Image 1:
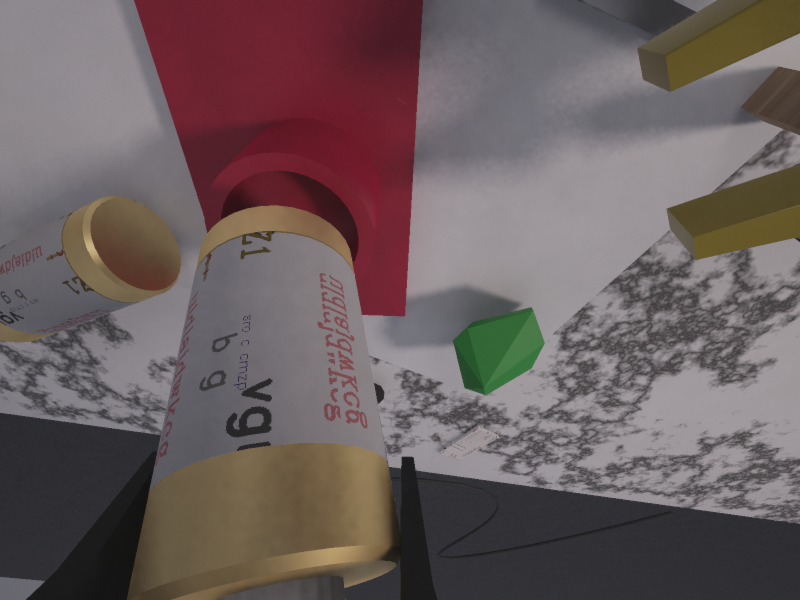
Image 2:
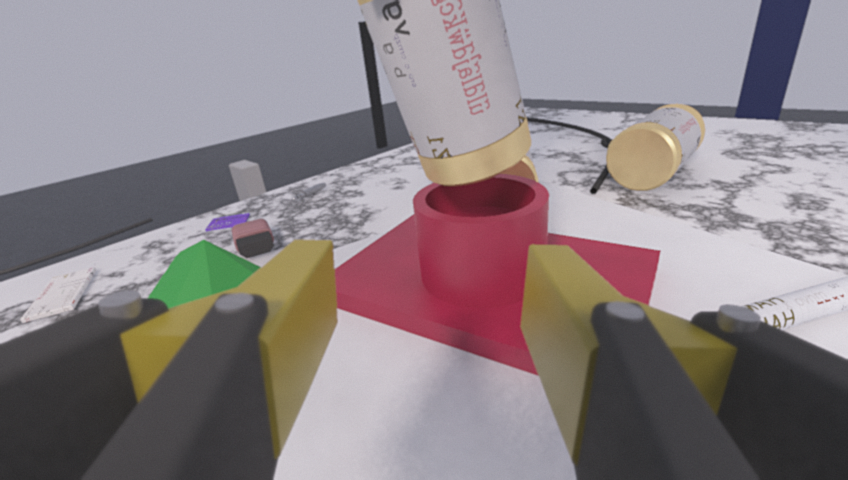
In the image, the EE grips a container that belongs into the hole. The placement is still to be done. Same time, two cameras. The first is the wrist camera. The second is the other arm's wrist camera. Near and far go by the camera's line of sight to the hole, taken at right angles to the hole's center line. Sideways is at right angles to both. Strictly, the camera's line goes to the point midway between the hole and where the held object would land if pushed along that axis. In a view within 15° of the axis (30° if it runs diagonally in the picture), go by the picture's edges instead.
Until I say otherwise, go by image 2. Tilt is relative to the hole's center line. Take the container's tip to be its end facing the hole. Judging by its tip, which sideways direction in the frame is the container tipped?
Right
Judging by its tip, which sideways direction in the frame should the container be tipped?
Left
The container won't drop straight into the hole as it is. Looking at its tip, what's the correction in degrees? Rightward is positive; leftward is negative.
-14°
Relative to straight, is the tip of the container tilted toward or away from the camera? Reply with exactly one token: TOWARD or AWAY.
AWAY
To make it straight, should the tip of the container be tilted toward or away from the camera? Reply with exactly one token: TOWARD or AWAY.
TOWARD
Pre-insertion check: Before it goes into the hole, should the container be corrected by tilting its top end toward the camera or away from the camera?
Its top end should be tilted 7° away from the camera.
